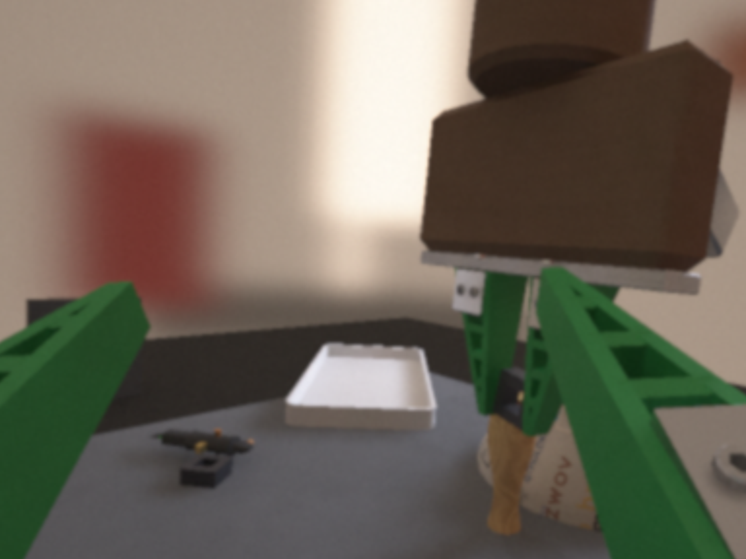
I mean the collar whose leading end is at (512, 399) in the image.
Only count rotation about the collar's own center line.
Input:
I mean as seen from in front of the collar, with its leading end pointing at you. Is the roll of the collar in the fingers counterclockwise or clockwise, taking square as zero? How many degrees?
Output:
clockwise, 8°
